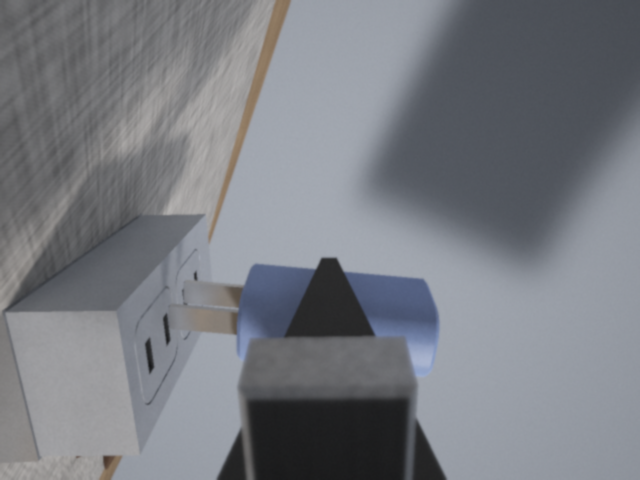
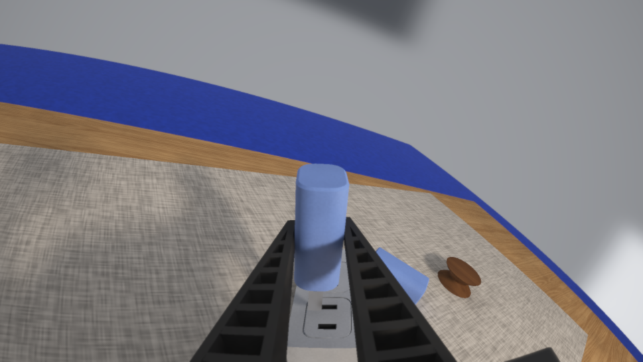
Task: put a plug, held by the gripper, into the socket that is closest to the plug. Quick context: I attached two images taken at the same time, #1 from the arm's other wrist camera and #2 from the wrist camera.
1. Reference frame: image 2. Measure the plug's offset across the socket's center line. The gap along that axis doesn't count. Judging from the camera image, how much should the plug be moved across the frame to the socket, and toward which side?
5.6 mm toward the right
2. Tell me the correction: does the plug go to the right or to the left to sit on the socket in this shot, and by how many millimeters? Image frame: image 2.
To the right, 5.6 millimeters
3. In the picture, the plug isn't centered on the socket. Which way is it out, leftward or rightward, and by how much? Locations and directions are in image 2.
Leftward, 5.6 mm
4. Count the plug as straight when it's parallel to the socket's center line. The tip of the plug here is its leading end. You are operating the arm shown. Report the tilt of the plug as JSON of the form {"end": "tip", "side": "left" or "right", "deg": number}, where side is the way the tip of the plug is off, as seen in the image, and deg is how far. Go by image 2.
{"end": "tip", "side": "left", "deg": 6.4}
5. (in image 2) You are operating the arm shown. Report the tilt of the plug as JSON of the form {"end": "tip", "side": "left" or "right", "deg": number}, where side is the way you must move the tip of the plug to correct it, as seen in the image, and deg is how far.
{"end": "tip", "side": "right", "deg": 6.4}
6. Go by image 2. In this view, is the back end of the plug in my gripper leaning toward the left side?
No
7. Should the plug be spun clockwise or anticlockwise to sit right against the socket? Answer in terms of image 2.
clockwise
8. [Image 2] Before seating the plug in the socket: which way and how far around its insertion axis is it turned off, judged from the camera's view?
counterclockwise 4.3°
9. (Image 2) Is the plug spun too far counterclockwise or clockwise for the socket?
Counterclockwise
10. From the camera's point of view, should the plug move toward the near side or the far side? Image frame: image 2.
Toward the near side.
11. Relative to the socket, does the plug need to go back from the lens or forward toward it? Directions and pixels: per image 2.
Forward toward the lens, 8.6 mm.
